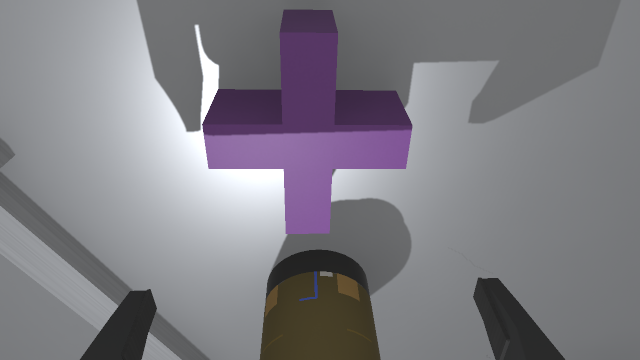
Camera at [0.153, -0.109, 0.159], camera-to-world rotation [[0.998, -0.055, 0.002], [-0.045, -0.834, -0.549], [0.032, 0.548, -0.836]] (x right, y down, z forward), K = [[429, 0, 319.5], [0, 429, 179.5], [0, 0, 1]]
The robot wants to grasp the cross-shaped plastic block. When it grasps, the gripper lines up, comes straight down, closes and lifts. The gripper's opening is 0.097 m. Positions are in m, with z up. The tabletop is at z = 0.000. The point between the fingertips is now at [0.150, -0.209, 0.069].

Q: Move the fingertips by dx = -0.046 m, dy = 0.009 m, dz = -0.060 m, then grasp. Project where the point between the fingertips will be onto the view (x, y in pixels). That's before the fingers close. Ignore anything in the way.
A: [199, 169]

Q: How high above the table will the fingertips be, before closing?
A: 0.009 m

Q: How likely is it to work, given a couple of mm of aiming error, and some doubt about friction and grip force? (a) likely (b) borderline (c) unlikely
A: c

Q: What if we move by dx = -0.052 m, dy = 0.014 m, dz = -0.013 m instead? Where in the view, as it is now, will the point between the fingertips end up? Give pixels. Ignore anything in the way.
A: [145, 237]

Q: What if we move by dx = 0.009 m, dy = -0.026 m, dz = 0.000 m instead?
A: [346, 344]

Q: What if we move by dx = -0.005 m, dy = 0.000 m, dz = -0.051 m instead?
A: [299, 195]

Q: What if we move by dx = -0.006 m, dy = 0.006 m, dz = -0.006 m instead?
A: [295, 266]

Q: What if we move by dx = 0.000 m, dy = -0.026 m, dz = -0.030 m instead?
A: [317, 280]

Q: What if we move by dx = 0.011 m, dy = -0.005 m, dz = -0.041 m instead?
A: [341, 220]
